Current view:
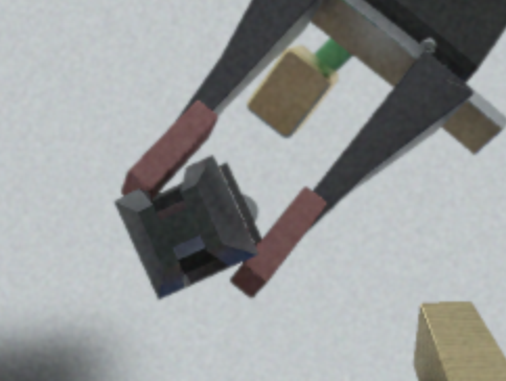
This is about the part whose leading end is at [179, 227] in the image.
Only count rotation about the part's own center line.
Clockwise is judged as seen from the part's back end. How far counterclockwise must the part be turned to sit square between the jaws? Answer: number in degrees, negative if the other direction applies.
-27
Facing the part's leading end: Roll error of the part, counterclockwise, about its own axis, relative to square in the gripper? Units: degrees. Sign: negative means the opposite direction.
-27
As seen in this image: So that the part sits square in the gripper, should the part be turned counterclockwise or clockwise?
Counterclockwise
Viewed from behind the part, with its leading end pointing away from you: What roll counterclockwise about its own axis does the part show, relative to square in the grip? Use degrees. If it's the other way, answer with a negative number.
27
